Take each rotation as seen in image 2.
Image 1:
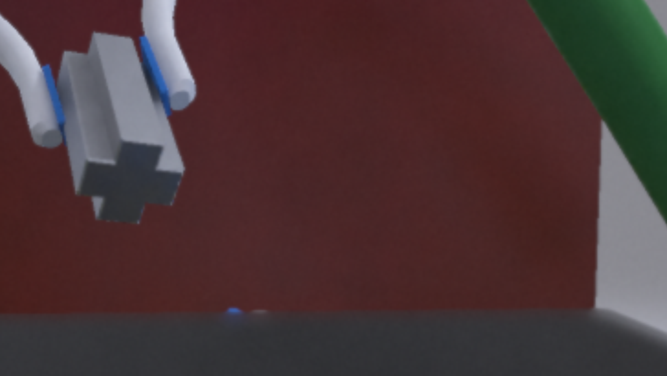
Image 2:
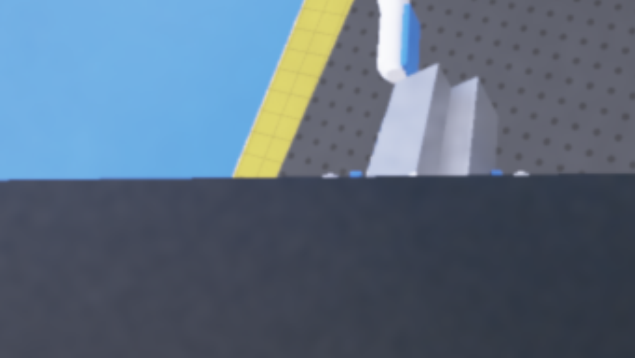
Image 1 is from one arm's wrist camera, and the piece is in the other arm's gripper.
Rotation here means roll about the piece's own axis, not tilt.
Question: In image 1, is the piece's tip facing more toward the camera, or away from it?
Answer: Toward
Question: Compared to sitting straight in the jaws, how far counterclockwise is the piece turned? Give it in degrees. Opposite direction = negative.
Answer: +25.7
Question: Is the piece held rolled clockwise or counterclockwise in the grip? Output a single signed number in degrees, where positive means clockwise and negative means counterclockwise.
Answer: -25.7
